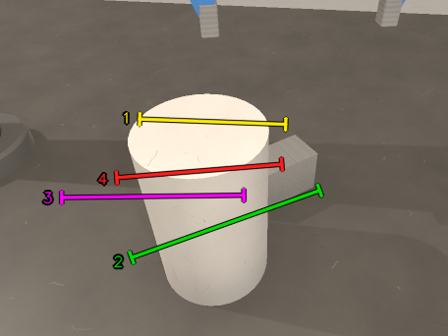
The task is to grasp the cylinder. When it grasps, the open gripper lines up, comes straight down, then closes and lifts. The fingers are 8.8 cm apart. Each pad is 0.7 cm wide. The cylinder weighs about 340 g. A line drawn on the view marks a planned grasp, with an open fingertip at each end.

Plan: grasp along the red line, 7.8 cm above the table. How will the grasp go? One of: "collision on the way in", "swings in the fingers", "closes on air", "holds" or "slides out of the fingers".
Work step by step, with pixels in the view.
Open fingertips: [116, 177] and [281, 164]
Way in: clear.
The fingers overlap it by 2.7 cm from their tips.
Width at the pads: 6.7 cm
Once gripped, the pads press on it head-on.
Weight: about 340 g
Center of mass: [208, 203], 0.2 cm horizontally from the middle of where it's gripped
The pads can hold that.
Answer: holds
